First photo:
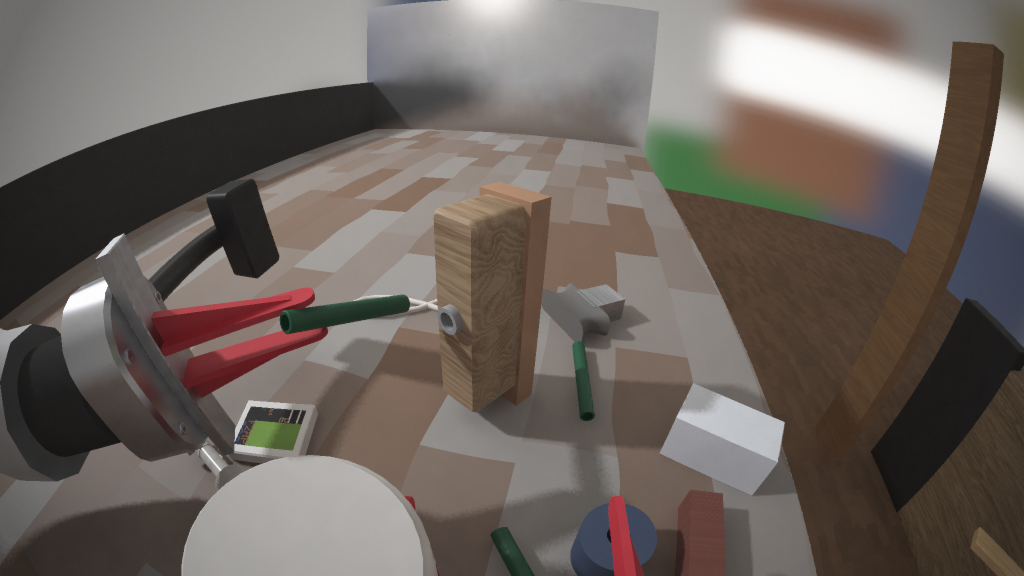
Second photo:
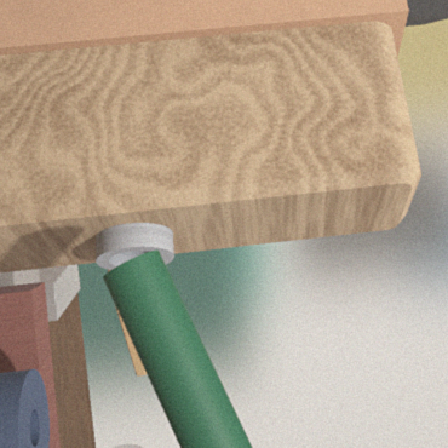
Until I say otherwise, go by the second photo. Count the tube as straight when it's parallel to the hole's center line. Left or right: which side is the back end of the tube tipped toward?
Right
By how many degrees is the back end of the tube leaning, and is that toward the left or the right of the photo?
22.6°, toward the right.
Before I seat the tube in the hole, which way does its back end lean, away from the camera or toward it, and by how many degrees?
Away from the camera, by 8.3 degrees.
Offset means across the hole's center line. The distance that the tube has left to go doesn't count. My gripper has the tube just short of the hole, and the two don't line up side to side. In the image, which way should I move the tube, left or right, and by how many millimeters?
Right, 1 mm
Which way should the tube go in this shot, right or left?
It should go right.
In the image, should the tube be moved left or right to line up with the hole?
Right
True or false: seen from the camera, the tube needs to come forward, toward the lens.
False
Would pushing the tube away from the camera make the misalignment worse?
No
